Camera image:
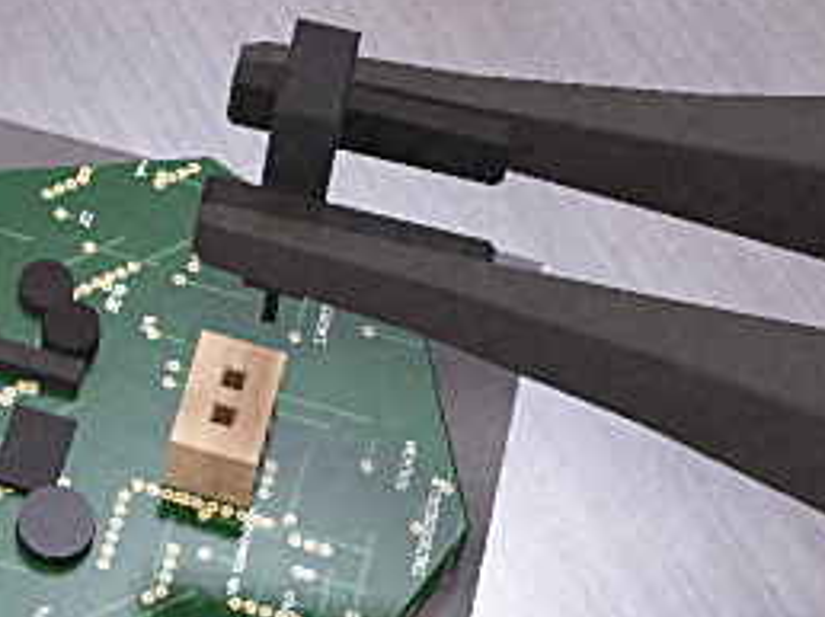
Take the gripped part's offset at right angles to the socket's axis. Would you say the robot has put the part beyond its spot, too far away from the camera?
No
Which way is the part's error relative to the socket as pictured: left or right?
Right
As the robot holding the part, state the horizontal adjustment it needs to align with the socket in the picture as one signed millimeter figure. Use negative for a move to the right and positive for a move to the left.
+2 mm
